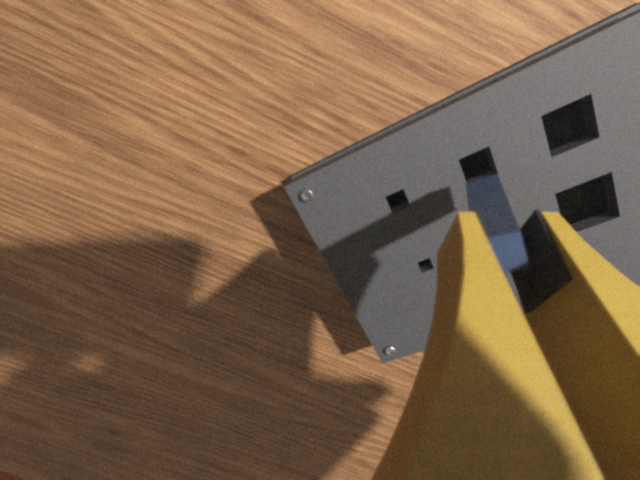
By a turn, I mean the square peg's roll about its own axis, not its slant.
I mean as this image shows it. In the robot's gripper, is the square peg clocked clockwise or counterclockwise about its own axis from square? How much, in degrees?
25.4° counterclockwise

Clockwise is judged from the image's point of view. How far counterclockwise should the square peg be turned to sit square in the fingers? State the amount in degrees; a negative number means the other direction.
-25.4
